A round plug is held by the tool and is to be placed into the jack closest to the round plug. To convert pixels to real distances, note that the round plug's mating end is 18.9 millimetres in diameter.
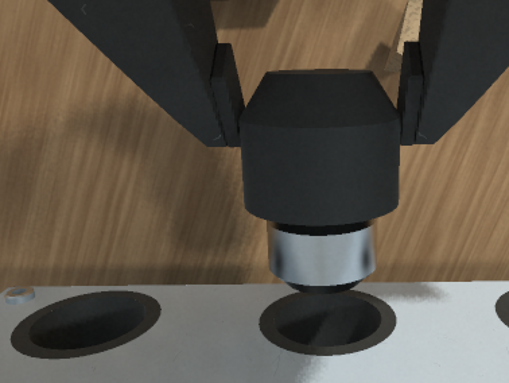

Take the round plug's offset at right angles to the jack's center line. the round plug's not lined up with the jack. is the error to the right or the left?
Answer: to the left
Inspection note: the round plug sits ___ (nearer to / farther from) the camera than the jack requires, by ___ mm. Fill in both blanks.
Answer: Nearer to, 1.6 mm
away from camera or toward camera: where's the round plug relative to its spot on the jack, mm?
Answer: toward camera, 1.6 mm
